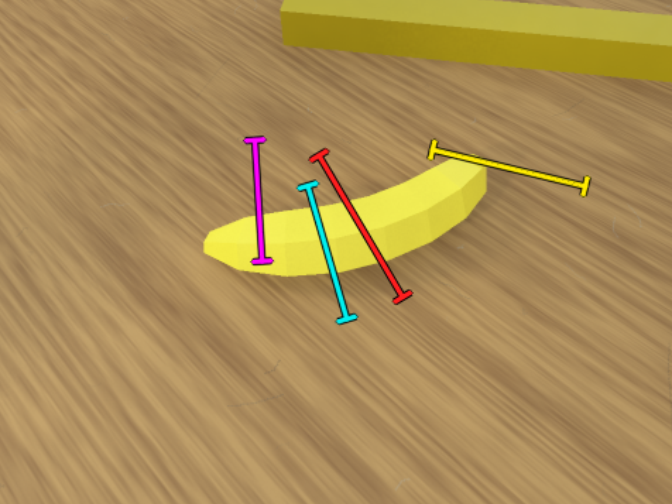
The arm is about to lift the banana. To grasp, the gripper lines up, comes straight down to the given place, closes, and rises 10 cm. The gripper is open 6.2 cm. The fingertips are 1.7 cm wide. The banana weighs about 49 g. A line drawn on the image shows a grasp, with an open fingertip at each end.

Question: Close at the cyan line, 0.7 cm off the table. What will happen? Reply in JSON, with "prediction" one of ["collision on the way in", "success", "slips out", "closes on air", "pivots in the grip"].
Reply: {"prediction": "success"}
